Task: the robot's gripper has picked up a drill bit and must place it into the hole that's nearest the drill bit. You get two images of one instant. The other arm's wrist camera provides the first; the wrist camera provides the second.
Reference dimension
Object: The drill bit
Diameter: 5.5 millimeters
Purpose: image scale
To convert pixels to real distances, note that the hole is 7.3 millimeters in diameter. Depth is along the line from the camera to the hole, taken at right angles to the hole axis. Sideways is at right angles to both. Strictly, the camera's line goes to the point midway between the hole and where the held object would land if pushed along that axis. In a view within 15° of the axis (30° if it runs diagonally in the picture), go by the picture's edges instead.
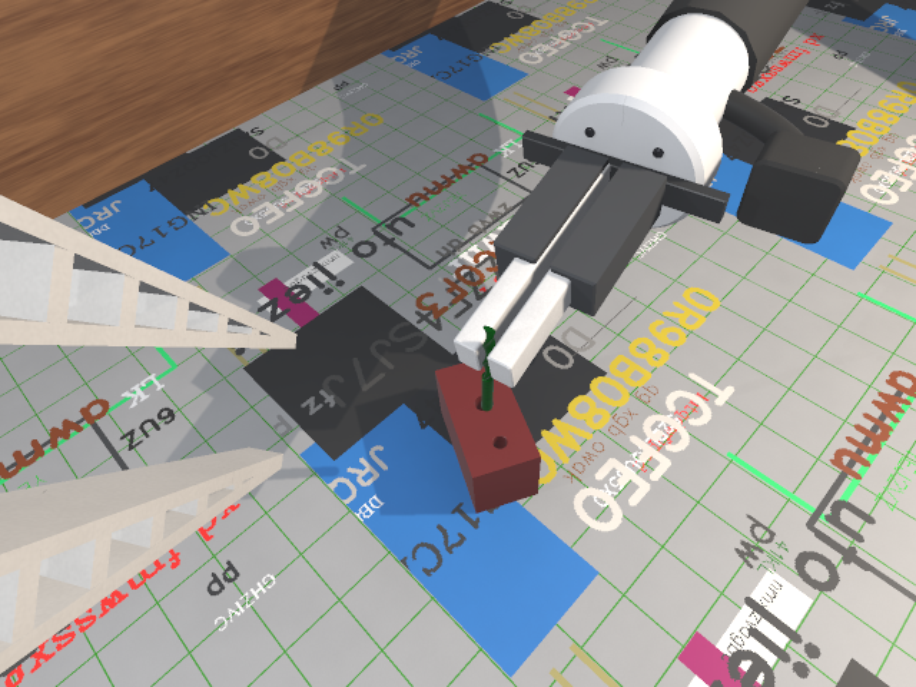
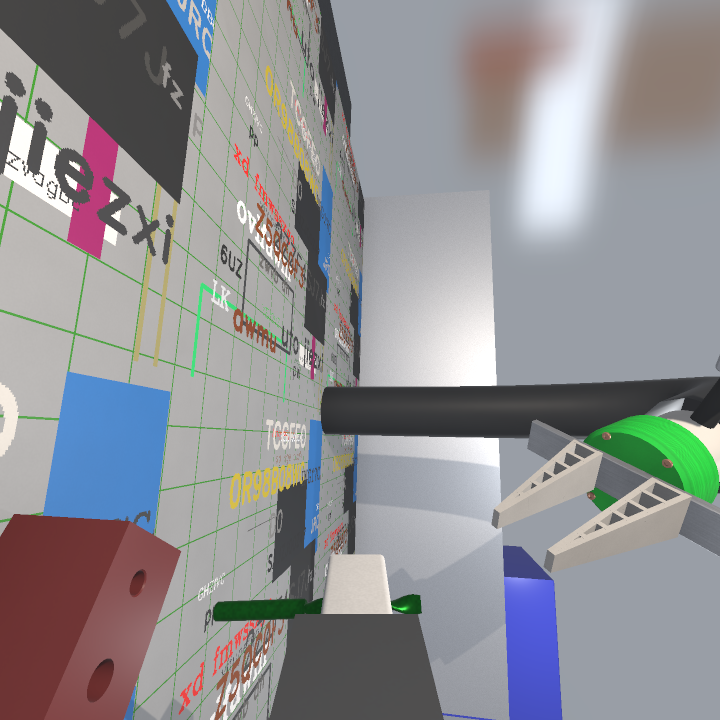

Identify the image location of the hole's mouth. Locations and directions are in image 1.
[499, 442]

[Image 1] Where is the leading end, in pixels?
[486, 406]

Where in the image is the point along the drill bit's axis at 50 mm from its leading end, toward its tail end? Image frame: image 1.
[488, 350]

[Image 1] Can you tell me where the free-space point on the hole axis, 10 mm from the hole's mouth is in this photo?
[499, 432]

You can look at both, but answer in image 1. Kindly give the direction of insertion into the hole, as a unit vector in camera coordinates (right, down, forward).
[0.06, 0.62, 0.78]

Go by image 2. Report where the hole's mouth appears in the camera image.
[138, 583]

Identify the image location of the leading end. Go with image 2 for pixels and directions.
[215, 611]

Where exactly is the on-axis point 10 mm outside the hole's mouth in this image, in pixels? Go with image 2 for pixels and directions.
[166, 585]

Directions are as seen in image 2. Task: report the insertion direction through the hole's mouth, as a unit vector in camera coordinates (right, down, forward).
[-0.99, 0.00, 0.15]

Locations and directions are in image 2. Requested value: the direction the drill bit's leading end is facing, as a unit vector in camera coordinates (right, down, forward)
[-0.99, 0.09, 0.09]

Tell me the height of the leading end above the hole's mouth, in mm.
27.3 mm

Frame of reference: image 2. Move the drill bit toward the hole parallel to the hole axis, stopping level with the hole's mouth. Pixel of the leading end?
[138, 604]

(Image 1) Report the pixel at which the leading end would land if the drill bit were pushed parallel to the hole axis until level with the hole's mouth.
[488, 435]

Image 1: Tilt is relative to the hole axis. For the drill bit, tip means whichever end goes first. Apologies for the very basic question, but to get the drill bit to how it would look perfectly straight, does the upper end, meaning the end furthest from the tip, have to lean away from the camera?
Yes

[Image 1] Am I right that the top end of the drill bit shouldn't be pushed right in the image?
Yes

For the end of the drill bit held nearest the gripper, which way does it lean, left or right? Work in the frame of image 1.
right

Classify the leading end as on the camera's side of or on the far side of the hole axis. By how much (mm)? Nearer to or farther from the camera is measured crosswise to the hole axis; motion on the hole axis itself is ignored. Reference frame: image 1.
far side, 3.9 mm

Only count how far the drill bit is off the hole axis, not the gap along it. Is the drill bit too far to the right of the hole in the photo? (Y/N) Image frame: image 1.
N

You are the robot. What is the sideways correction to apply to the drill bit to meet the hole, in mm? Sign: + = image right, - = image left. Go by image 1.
+5.7 mm

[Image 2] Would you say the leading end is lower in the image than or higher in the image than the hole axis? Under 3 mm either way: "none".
lower

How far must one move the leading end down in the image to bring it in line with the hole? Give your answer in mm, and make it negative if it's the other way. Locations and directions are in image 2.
-5.9
